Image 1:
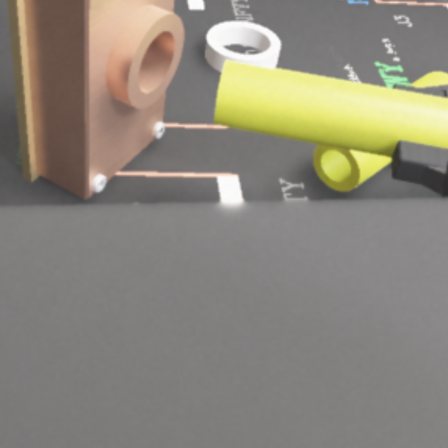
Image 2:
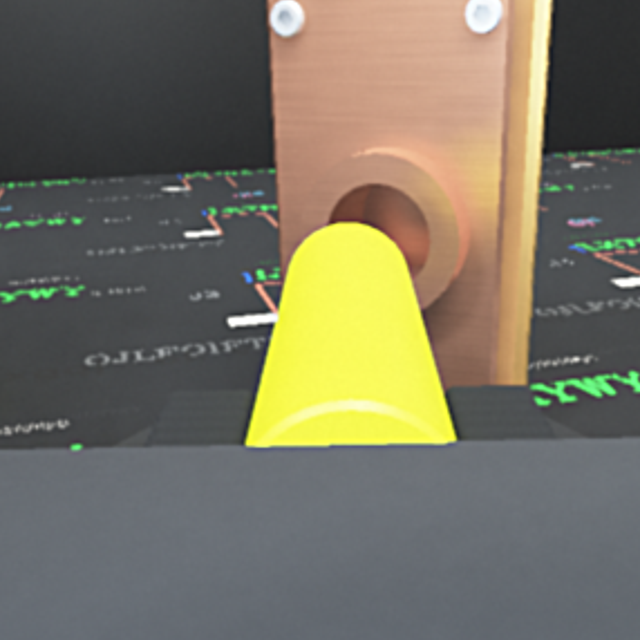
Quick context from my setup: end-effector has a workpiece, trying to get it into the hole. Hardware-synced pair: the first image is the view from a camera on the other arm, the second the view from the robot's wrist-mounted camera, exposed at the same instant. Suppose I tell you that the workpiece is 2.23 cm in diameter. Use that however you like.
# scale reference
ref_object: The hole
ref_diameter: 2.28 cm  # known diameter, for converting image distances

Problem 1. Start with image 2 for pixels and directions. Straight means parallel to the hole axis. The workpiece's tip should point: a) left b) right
b
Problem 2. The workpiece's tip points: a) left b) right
a
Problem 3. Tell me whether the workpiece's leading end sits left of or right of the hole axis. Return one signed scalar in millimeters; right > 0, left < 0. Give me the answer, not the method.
3
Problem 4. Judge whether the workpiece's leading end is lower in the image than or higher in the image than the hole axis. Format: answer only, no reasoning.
lower
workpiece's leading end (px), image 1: (220, 92)
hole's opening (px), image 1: (157, 62)
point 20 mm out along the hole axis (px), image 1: (206, 83)
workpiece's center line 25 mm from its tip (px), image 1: (293, 106)
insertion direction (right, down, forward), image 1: [-0.83, -0.41, 0.38]
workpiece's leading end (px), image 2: (348, 284)
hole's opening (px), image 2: (377, 239)
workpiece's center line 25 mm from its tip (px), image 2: (348, 326)
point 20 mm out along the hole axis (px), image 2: (343, 261)
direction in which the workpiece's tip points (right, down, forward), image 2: [-0.02, -0.37, 0.93]
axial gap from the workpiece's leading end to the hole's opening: 25 mm
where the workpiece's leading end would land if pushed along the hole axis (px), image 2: (388, 255)
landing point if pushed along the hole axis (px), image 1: (160, 67)
